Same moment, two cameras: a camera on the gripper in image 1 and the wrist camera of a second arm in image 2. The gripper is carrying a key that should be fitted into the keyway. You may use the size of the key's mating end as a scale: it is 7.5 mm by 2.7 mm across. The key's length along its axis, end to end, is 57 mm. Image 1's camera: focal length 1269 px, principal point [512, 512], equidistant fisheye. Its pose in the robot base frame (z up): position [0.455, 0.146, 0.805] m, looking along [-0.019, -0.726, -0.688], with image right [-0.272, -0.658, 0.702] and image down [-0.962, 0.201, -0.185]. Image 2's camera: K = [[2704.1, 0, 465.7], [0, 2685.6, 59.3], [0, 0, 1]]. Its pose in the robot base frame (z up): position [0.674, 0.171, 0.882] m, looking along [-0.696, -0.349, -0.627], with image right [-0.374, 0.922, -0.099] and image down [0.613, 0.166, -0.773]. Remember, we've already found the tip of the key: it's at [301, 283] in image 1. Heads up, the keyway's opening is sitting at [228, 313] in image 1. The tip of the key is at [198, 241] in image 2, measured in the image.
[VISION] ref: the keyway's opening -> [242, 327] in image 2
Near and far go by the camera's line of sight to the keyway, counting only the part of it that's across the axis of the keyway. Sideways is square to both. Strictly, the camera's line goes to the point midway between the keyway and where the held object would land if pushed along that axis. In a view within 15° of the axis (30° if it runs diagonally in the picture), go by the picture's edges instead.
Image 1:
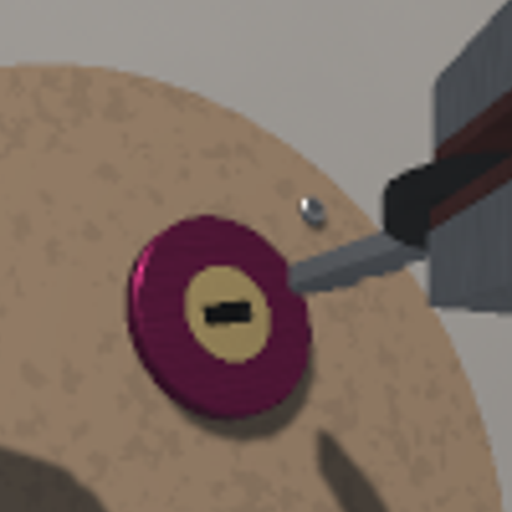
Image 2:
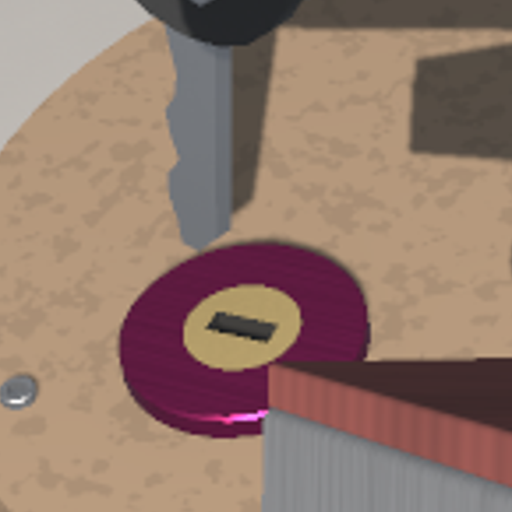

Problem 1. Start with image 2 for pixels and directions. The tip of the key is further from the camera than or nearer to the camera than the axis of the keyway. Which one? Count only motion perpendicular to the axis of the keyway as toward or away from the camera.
further

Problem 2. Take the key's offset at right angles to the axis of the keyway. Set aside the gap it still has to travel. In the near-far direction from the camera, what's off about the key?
It's too far from the camera.

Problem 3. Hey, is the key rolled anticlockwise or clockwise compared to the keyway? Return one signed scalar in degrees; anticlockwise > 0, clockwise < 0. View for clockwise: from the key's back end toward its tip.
-13.4

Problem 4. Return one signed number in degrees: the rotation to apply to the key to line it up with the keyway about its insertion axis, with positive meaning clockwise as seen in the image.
-13.4

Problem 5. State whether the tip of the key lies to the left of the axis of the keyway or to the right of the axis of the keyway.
left

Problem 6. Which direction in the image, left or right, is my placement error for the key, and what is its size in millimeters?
Left, 2.8 mm

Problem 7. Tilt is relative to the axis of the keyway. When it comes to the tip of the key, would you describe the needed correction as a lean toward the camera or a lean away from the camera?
Away

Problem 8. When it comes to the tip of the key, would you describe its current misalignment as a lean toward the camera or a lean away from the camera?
Toward
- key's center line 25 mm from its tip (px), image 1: [416, 244]
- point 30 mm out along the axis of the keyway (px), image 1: [365, 237]
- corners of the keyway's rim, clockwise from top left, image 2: [217, 311], [279, 324], [267, 343], [205, 329]
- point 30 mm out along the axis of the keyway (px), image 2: [199, 128]
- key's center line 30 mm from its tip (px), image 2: [196, 19]
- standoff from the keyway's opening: 12.3 mm
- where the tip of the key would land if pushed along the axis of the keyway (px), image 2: [215, 319]
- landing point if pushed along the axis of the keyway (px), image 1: [249, 312]

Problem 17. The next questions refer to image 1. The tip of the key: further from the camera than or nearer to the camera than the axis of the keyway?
further

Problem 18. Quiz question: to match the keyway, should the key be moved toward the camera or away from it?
Toward it
